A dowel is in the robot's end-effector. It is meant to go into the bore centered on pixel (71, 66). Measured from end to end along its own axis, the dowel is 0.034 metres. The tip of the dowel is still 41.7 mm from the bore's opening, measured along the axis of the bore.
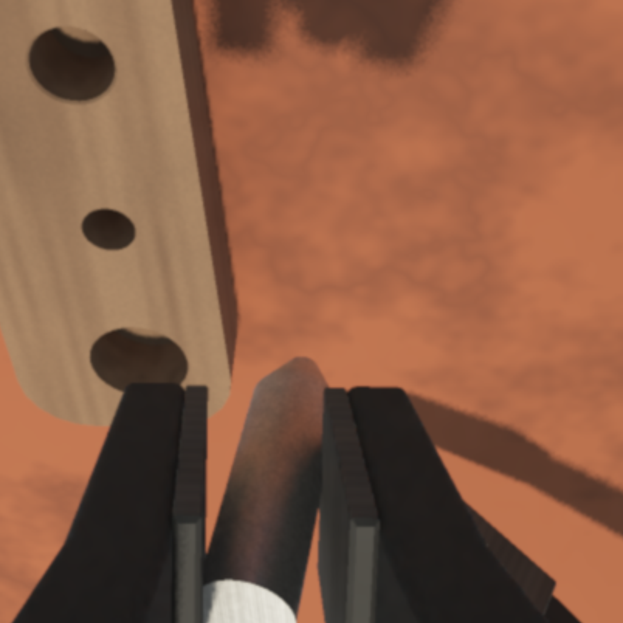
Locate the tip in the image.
x=303, y=367
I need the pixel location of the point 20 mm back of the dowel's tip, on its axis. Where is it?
x=271, y=500
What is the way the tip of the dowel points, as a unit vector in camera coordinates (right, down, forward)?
[0.22, -0.54, 0.81]
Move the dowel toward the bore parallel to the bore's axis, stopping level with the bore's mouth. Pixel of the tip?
x=314, y=157
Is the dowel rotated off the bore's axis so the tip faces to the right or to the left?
Right
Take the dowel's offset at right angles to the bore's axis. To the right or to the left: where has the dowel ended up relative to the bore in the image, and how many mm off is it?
To the right, 37.6 mm
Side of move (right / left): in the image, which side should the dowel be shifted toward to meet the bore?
Left
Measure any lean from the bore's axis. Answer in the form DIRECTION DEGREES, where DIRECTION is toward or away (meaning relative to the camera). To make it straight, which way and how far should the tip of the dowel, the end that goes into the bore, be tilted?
toward 2
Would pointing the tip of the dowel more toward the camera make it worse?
No
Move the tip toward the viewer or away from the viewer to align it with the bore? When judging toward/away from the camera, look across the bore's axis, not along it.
Toward
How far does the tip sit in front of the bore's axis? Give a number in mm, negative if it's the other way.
-7.0
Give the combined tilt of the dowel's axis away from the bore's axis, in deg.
8°
